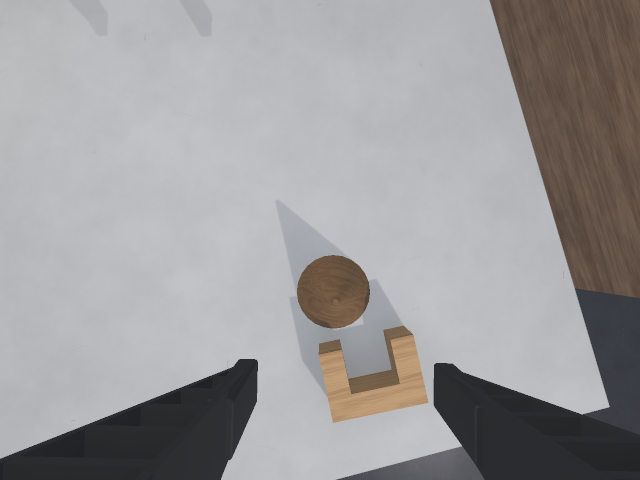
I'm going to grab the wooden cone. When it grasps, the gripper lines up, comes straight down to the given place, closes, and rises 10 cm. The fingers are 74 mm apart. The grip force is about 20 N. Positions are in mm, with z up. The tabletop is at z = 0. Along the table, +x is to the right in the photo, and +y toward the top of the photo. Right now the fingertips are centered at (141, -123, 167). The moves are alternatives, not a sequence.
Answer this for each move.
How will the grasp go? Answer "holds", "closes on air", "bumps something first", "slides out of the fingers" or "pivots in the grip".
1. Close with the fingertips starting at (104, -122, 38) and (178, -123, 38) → slides out of the fingers
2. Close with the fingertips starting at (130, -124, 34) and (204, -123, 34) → bumps something first
